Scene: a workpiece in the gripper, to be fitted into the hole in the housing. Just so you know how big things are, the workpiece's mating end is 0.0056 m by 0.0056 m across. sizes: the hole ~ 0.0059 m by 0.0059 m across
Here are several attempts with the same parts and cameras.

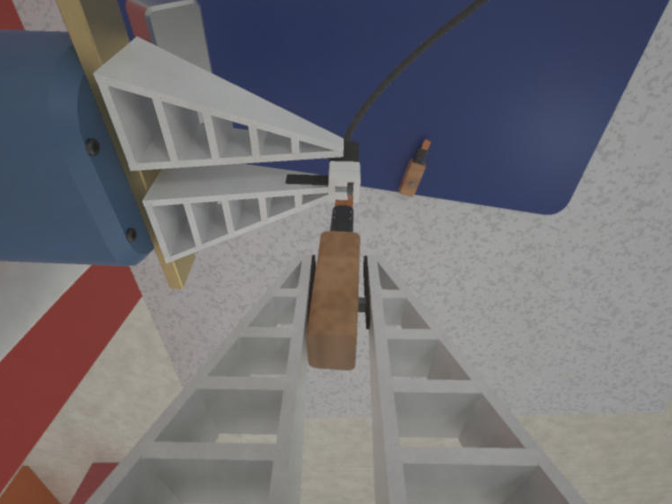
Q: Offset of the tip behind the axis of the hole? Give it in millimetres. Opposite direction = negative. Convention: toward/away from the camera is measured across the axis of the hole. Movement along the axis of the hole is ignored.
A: 0.0

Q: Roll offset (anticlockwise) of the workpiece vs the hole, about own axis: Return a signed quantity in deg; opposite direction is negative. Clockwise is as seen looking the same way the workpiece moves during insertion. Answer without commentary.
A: 1

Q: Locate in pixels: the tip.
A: [344, 202]

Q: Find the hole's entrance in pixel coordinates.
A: [344, 189]

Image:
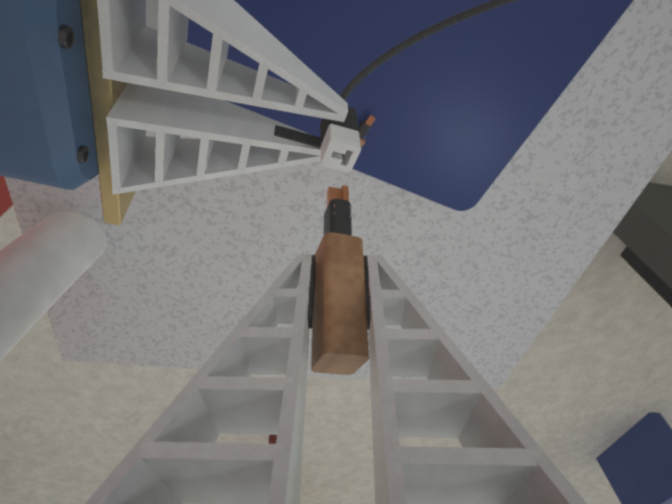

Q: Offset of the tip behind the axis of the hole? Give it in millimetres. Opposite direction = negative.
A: 4.1

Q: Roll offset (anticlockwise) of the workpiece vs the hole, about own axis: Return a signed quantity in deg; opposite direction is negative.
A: 3

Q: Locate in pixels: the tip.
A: [336, 190]

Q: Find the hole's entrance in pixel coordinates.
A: [340, 157]

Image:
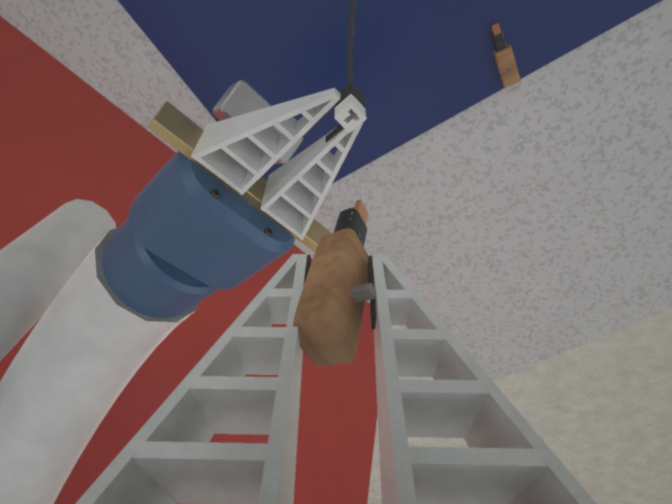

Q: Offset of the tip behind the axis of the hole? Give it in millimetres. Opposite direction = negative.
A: -1.7

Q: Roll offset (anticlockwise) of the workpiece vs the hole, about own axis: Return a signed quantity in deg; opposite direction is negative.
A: -15

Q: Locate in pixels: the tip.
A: [356, 208]

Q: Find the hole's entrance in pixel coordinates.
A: [350, 118]
